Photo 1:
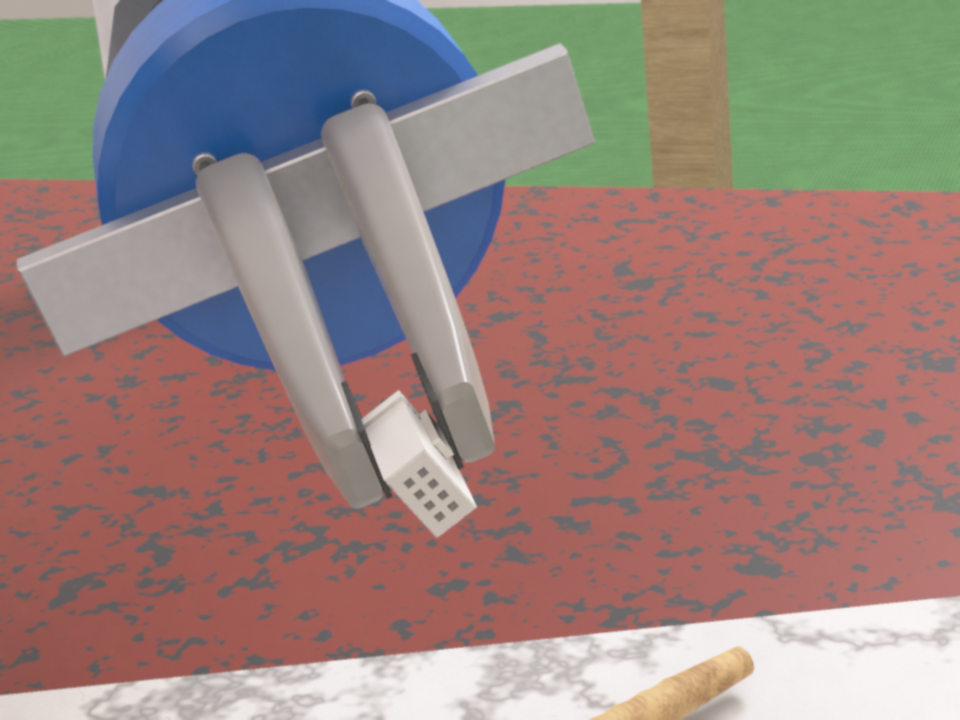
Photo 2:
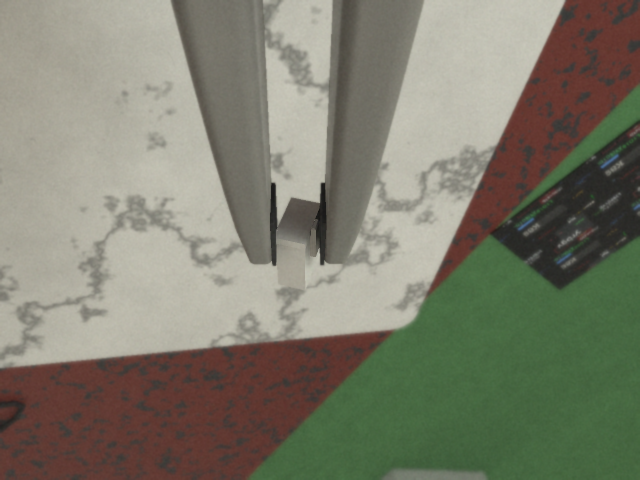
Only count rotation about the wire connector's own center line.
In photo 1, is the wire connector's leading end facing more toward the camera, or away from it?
toward
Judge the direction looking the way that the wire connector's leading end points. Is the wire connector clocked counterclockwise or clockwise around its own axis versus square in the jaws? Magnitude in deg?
clockwise, 17°
